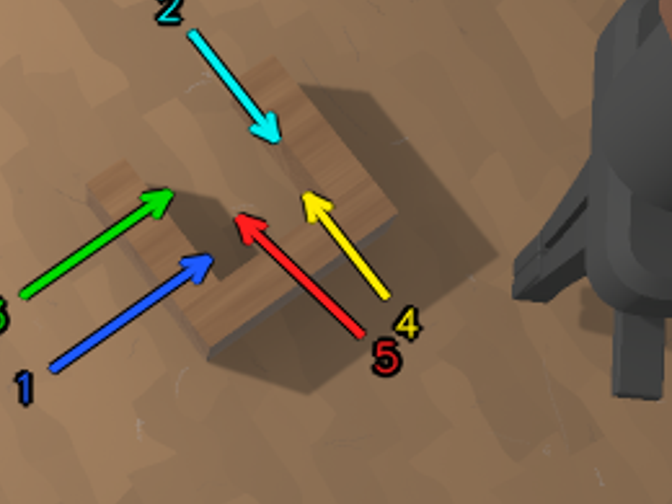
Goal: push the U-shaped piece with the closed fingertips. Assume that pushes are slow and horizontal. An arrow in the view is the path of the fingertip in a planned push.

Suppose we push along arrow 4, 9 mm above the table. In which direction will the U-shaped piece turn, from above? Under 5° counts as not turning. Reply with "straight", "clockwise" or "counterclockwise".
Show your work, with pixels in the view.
The push goes from (385, 295) to (307, 196).
In the view, it goes mostly up.
The center of mass is at (251, 223).
The push's line passes right of the center of mass.
Pushing up, right of the center of mass, turns it counterclockwise.
Answer: counterclockwise
